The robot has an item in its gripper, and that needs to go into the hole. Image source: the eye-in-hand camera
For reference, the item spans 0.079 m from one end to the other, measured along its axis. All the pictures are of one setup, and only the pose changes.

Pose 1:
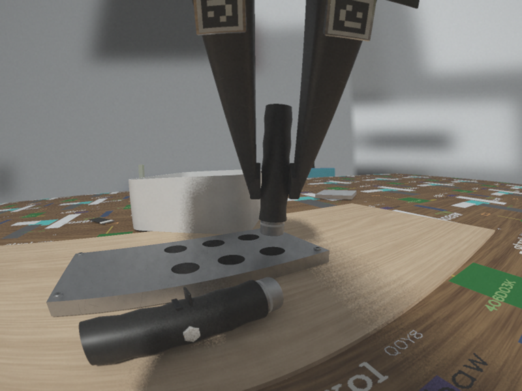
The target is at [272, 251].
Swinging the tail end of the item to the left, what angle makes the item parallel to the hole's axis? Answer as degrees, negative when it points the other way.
5.0

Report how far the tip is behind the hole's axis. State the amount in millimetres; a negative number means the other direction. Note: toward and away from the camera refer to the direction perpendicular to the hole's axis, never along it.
2.5
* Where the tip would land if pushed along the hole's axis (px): [272, 249]

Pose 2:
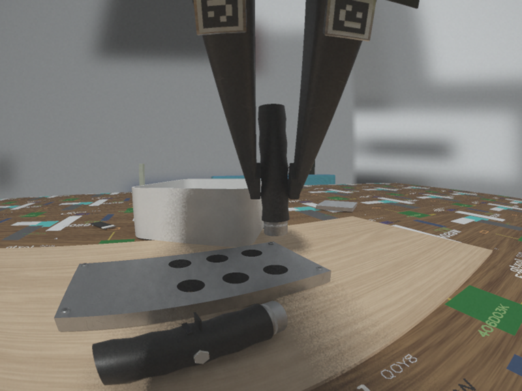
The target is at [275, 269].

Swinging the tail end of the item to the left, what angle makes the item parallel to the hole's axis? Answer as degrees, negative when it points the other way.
-2.2

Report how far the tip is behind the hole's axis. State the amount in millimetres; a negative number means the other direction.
2.1
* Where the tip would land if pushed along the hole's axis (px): [275, 268]

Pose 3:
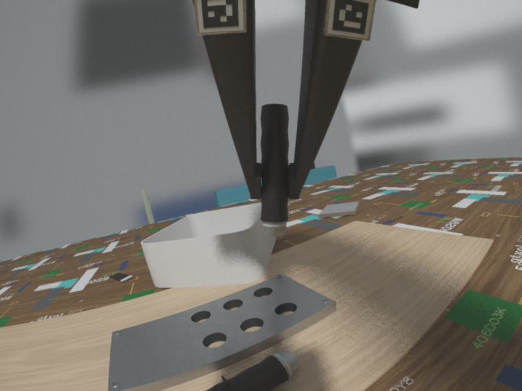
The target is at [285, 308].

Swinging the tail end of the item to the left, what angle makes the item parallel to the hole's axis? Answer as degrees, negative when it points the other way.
11.3

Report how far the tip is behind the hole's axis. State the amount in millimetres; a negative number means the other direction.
-3.6

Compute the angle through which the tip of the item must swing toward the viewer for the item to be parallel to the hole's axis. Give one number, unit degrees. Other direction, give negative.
-0.1
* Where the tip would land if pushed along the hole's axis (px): [289, 310]

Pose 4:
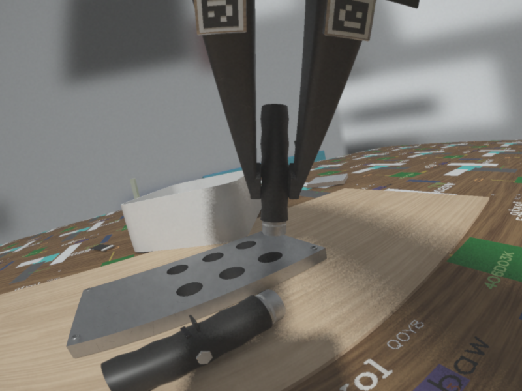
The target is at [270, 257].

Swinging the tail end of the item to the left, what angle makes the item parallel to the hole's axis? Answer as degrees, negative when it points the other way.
11.3

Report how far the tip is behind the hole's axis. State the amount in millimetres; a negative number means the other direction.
0.2

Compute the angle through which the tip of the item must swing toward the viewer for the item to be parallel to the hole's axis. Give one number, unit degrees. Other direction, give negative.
-2.5
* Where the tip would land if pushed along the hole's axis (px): [278, 255]

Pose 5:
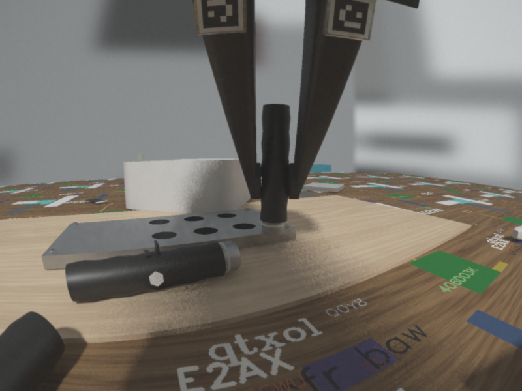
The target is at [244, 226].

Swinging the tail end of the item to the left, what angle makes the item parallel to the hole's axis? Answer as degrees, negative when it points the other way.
0.6

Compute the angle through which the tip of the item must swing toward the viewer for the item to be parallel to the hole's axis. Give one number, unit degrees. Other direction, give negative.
2.5
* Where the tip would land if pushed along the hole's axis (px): [273, 233]

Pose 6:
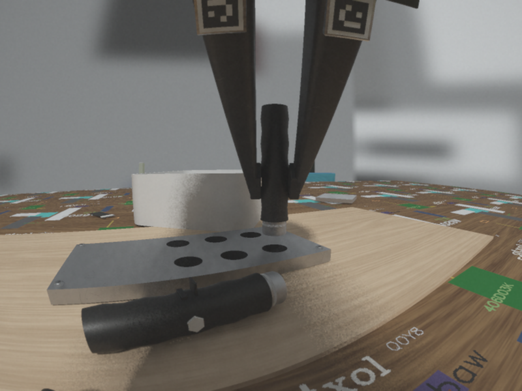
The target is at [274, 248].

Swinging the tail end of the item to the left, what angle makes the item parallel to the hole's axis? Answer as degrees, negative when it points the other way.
0.0

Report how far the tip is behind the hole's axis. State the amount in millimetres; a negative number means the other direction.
0.3

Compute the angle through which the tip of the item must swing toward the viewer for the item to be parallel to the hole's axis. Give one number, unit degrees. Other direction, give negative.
0.0
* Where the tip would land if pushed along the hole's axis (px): [274, 248]
